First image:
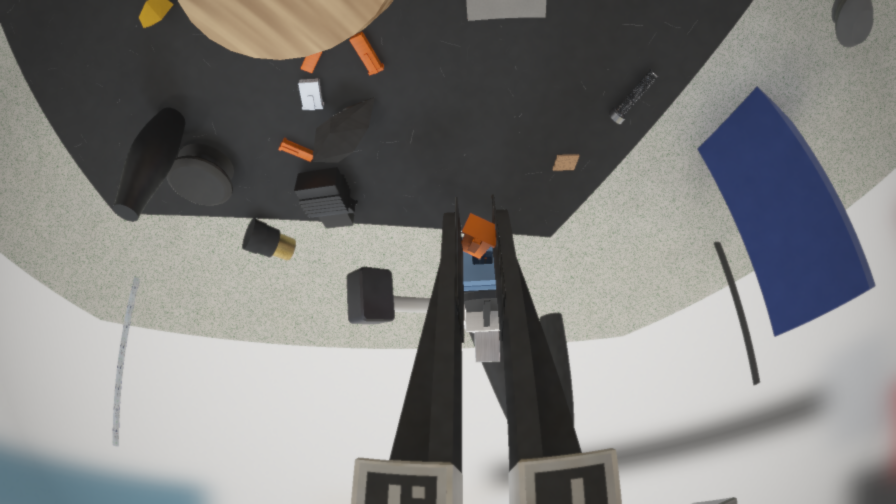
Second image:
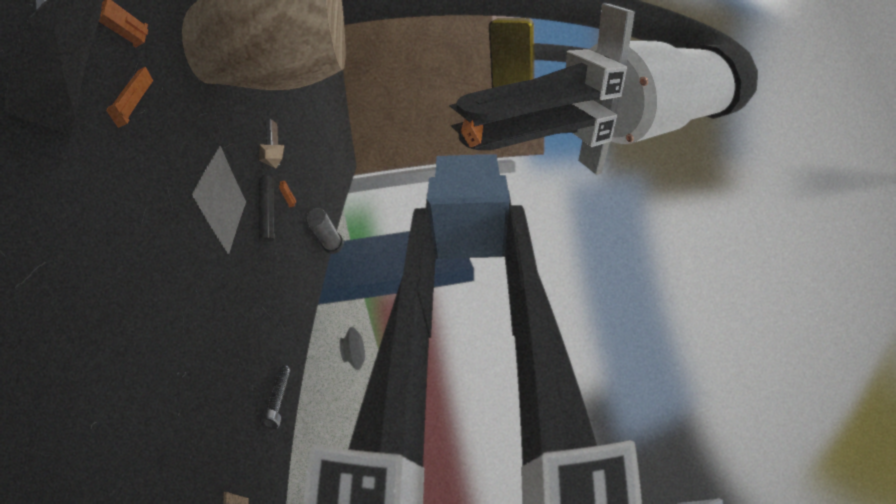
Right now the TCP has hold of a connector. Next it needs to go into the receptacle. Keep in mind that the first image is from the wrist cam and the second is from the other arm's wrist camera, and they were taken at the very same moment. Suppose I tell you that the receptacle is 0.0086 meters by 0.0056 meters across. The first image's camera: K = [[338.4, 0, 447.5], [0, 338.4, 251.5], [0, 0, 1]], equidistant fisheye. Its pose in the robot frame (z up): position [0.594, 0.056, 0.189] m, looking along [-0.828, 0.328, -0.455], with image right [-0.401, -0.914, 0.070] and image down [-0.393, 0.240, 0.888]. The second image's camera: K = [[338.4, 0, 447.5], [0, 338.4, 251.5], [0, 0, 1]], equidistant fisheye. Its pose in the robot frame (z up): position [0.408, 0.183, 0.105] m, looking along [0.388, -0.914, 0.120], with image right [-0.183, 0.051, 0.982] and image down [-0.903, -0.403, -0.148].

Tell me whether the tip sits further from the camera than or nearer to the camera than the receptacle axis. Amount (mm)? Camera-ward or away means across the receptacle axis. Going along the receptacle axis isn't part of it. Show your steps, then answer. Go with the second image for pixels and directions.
The second image: tip at (470, 137), receptacle at (467, 182)
The first image: tip at (472, 247), receptacle at (482, 257)
Let g be the gap along the axis, d the offset away from the second image's camera, and s the offset to the right in the second image
s ≈ 2.0 mm
In the second image it looks 17.7 mm out along the axis: 0.61 g - 0.79 d + 0.01 s = 17.7
In the first image it looks -3.6 mm across the axis (right is positive): 1.0 d + 0.04 s = -3.6
Solving: g = 24.2 mm, d = -3.7 mm
Answer: nearer, 3.7 mm
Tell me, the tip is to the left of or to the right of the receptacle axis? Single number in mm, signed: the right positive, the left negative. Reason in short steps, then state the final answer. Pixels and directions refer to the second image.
Tip at (470, 137), receptacle at (467, 182)
Gap along the axis ≈ 24.1 mm
Pushed straight in, it lands at (473, 173)
Its miss has a component of 5.9 px to the right
Scale that way ≈ 2.97 px/mm
Offset = 5.9 / 2.97 = 2.0 mm
Answer: 2.0
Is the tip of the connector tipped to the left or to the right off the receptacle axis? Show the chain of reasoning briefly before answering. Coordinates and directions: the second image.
Tip at (470, 137)
10 mm back along its center line: (472, 128)
If it were straight, that would be at (470, 125)
The difference has a component of 2.5 px to the right
At about 2.42 px/mm, that's 2.5 / 2.42 = 1.0 mm
Its tail end leans asin(1.0 / 10) = 6° that way, so its tip points to the left
Answer: left
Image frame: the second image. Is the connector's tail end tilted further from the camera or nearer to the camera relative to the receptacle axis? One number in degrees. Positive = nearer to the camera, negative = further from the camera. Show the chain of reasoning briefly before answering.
Tip at (470, 137)
10 mm back along its center line: (472, 128)
If it were straight, that would be at (470, 125)
The difference has a component of 2.6 px further from the camera
At about 2.08 px/mm, that's 2.6 / 2.08 = 1.2 mm
Its tail end leans asin(1.2 / 10) = 7° that way, so its tip points nearer to the camera
Answer: -7
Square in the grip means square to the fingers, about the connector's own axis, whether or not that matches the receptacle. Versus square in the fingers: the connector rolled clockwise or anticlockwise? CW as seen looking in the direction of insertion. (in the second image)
clockwise
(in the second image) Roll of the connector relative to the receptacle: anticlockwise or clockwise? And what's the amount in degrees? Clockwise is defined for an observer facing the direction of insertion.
clockwise, 27°
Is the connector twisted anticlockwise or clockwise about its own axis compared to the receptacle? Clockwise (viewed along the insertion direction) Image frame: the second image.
clockwise
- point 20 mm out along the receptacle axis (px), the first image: (482, 244)
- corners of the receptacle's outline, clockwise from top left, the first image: (471, 251), (492, 250), (493, 263), (472, 264)
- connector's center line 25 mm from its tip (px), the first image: (481, 232)
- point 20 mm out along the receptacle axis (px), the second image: (466, 150)
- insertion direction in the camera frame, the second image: [-0.02, 0.76, -0.65]
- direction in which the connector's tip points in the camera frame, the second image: [-0.13, 0.67, -0.73]
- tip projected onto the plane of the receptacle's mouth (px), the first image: (473, 262)
